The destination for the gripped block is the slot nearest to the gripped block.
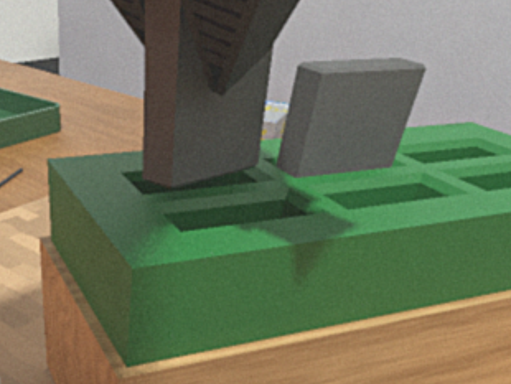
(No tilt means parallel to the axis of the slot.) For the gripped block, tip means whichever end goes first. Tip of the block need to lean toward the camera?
No
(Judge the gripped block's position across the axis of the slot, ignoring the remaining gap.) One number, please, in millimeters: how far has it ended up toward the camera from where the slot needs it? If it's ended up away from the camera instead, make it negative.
+2.8 mm
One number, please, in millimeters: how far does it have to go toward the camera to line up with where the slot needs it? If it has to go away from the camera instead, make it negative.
-2.8 mm
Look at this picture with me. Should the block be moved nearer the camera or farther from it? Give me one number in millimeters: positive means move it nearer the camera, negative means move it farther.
-2.8 mm
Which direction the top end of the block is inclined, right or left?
It is inclined to the left.
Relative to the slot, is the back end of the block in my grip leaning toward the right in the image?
No
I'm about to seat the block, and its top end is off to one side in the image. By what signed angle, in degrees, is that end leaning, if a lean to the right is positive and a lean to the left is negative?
-3°
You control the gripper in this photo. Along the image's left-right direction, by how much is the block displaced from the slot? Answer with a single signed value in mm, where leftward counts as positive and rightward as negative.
-0.9 mm
